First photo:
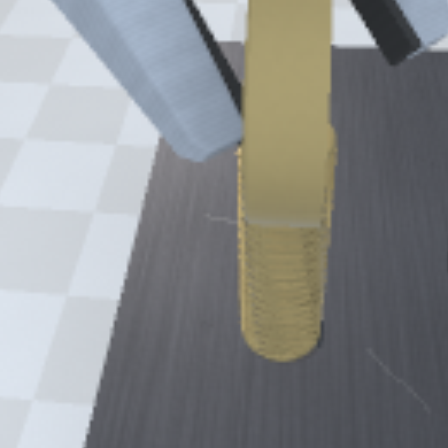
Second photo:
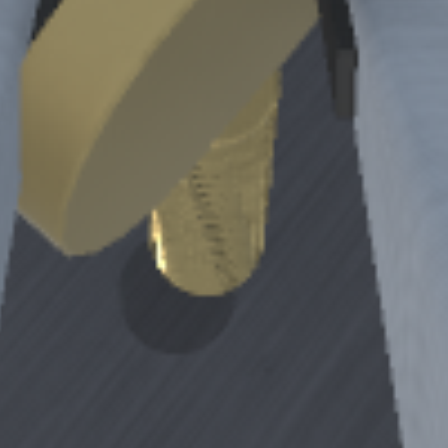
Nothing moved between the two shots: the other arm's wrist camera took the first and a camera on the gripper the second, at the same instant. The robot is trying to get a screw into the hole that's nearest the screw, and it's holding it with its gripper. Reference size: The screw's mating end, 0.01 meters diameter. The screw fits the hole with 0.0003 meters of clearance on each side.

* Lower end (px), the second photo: [207, 239]
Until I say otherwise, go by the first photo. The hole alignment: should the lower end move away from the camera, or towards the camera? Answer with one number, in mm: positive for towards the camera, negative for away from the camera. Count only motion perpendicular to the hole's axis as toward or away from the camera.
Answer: -3.9
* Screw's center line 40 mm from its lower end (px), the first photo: [288, 74]
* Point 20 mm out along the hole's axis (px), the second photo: [165, 220]
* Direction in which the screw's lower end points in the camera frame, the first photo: [0.04, 0.78, 0.62]
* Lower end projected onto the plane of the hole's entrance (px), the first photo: [279, 354]
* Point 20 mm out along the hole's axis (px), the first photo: [288, 219]
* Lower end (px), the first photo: [280, 327]
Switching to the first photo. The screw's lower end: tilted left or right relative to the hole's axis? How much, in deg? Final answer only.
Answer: 0°
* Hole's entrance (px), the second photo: [177, 290]
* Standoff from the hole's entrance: 5.4 mm
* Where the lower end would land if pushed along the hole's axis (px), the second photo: [209, 257]
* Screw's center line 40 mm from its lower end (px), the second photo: [213, 30]
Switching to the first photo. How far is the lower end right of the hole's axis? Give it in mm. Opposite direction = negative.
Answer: -0.4
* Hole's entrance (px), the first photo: [283, 329]
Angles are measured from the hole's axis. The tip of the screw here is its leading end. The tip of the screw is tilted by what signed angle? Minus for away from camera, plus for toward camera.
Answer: -4°
